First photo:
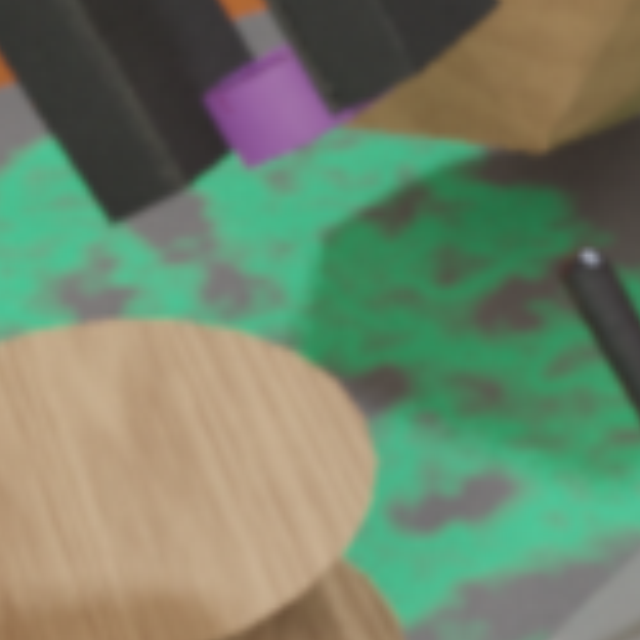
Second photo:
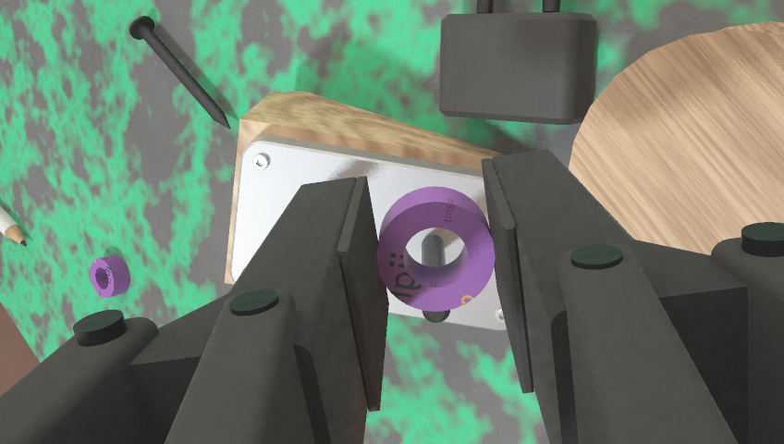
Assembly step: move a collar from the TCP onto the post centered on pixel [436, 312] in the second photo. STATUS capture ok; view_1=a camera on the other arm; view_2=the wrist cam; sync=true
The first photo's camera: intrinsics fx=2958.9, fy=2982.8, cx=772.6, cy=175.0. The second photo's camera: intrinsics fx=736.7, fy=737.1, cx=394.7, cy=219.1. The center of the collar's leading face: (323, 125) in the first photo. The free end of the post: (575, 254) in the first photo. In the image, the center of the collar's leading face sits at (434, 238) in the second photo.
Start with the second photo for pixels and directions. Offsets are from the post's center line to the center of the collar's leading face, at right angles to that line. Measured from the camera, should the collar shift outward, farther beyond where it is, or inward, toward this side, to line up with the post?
Outward
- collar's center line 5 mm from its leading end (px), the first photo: (298, 82)
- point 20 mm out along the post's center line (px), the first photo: (488, 100)
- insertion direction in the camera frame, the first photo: [0.48, 0.86, 0.19]
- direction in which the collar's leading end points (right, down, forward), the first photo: [0.47, 0.86, 0.19]
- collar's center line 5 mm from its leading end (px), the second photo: (435, 250)
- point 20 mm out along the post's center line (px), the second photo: (438, 359)
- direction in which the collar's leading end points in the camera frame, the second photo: [0.03, -0.33, 0.94]
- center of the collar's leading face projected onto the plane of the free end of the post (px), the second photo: (431, 188)
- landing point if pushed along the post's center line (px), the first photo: (463, 365)

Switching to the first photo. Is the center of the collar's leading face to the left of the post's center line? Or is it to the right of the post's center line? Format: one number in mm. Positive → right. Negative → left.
-17

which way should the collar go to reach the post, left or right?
right
